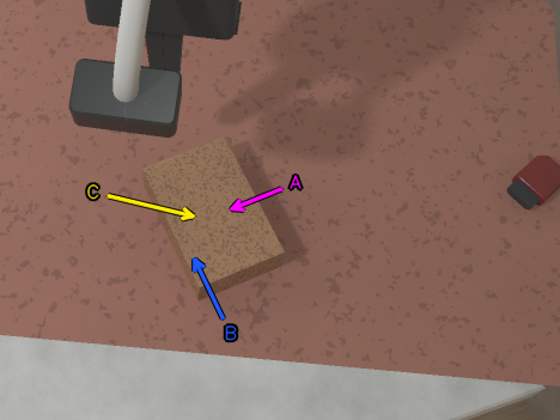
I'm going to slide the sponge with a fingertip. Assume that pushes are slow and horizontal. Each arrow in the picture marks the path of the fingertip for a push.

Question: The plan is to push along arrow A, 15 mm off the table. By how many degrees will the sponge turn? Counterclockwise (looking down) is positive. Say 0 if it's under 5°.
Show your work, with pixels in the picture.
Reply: The push goes from [280, 189] to [232, 208].
In the picture, it goes mostly left.
The center of mass is at [211, 217].
The push's line passes through the center of mass.
Pushing left, through the center of mass, slides it with almost no turn.
Answer: 0
